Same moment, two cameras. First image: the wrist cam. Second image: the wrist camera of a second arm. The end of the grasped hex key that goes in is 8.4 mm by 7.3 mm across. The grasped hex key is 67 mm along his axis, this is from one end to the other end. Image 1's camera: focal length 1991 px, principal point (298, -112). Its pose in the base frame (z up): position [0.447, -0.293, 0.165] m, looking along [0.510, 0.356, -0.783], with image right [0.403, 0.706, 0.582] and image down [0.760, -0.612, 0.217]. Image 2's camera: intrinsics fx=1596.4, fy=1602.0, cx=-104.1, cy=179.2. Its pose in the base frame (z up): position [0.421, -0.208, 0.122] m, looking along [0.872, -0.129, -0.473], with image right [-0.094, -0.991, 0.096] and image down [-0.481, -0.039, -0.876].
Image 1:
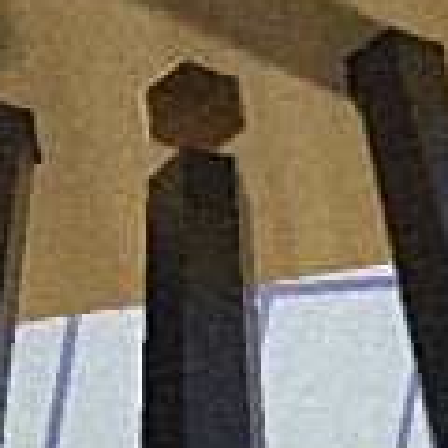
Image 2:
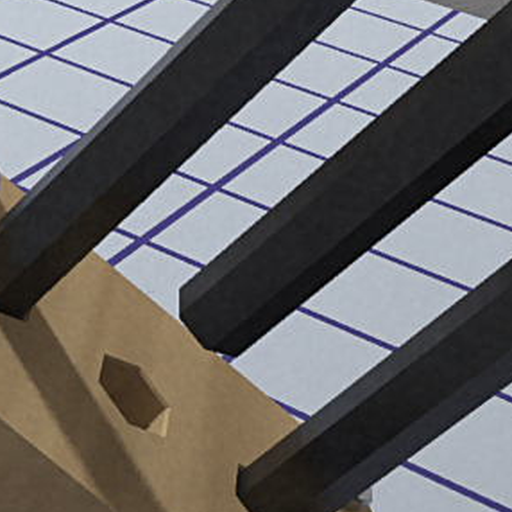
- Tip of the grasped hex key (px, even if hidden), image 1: (198, 187)
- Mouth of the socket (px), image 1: (192, 110)
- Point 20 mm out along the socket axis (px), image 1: (198, 233)
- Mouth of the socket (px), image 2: (134, 394)
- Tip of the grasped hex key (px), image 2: (203, 326)
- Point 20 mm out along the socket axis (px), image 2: (282, 268)
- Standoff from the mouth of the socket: 9.4 mm
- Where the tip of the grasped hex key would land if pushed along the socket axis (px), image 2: (137, 383)
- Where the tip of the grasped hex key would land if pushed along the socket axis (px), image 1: (195, 131)
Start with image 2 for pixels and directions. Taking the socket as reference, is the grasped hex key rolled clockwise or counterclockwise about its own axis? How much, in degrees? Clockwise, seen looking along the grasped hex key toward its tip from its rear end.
Counterclockwise, 7°
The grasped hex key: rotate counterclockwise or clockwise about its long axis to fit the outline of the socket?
Clockwise
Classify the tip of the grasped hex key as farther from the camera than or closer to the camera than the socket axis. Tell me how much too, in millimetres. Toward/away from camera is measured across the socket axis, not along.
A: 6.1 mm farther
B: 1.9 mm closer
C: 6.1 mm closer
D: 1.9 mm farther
D
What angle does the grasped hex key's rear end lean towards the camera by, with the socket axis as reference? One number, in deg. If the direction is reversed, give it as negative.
0
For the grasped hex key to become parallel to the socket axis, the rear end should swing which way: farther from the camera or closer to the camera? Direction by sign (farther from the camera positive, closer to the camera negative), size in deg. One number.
0
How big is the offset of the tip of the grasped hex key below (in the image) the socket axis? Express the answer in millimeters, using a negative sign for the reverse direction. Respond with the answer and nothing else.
-0.6
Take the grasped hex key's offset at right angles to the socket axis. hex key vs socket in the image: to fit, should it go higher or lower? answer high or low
low
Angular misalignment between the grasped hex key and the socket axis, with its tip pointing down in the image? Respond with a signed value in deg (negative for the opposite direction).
-1
